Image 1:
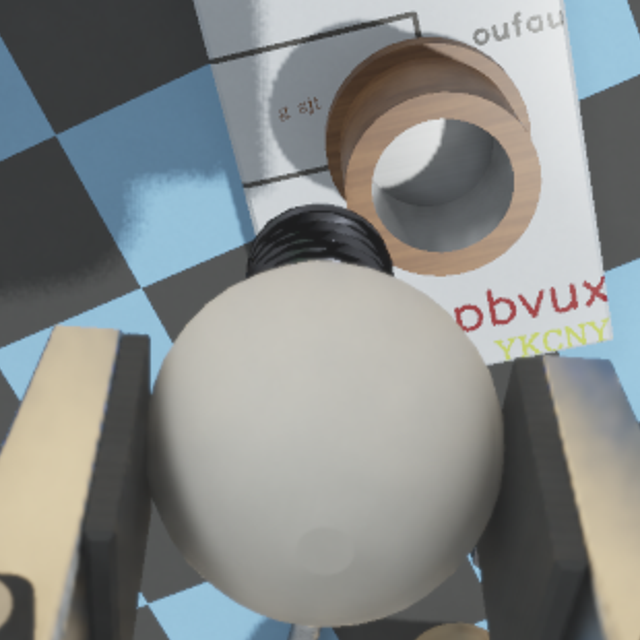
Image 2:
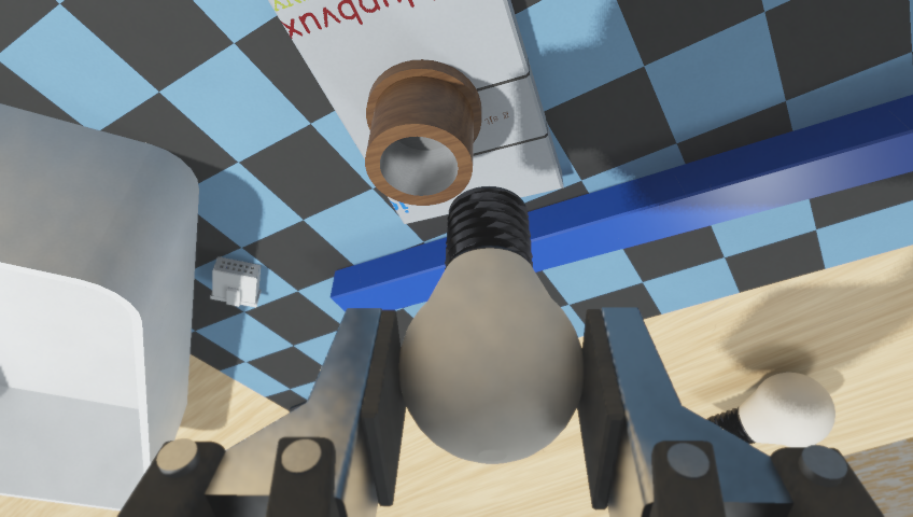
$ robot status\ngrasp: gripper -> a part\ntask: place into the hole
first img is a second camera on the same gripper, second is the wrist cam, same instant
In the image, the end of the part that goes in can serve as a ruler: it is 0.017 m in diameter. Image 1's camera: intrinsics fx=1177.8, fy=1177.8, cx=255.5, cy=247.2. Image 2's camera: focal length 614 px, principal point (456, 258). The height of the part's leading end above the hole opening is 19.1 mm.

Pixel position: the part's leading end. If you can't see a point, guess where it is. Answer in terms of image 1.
(319, 268)

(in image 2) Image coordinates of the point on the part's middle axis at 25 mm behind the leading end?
(489, 312)

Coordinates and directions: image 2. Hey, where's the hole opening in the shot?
(418, 167)

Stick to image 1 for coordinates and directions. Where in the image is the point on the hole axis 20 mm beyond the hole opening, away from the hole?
(463, 247)

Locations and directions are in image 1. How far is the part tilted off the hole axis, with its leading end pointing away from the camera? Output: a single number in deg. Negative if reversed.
0

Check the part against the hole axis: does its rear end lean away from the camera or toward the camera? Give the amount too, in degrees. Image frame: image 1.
0 degrees

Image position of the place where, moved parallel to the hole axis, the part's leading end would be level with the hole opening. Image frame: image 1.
(316, 208)

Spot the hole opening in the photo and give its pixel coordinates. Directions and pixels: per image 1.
(442, 187)

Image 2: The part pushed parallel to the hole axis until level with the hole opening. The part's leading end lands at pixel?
(487, 153)

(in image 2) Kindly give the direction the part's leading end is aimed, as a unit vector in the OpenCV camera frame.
[0.02, -0.76, 0.65]

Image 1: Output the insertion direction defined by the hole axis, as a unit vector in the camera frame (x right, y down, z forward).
[0.03, -0.39, 0.92]

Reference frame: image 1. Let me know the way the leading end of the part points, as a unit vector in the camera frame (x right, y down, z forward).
[0.04, -0.39, 0.92]

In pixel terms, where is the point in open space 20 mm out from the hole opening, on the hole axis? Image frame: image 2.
(412, 231)

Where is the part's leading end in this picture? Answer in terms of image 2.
(487, 213)

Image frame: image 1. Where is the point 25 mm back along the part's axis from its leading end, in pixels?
(321, 376)

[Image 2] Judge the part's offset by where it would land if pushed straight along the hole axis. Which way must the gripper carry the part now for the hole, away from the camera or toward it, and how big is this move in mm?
Away from the camera, 5.4 mm.

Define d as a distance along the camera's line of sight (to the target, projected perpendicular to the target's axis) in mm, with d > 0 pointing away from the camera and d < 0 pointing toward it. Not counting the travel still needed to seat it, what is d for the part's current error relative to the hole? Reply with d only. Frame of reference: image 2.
-5.4
